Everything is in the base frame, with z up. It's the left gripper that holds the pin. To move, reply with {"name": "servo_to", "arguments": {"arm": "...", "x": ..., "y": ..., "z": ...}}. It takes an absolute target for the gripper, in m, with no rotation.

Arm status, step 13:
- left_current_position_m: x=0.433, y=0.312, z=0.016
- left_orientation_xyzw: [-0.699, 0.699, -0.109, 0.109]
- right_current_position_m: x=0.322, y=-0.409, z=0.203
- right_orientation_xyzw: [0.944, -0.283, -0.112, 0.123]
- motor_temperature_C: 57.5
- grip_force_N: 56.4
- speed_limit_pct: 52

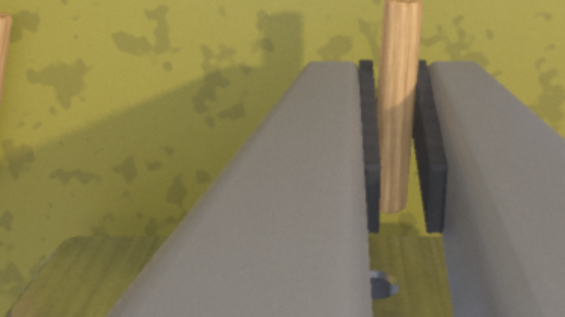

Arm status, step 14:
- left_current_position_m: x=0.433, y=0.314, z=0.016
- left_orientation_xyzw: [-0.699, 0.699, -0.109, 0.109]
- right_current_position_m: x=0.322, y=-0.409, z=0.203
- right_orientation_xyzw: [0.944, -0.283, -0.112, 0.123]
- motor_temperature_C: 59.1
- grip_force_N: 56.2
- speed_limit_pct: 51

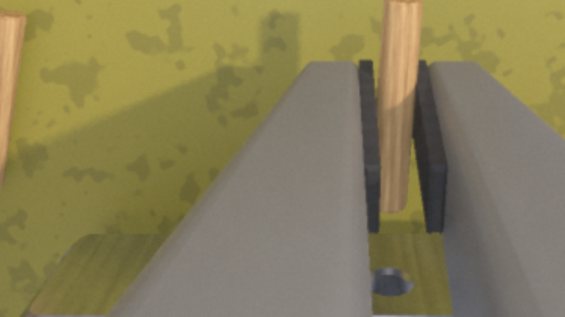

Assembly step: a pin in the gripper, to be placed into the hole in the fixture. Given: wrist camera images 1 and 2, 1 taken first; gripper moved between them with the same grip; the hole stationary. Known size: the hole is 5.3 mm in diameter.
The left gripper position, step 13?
x=0.433, y=0.312, z=0.016
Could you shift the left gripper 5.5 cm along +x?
{"name": "servo_to", "arguments": {"arm": "left", "x": 0.488, "y": 0.314, "z": 0.016}}
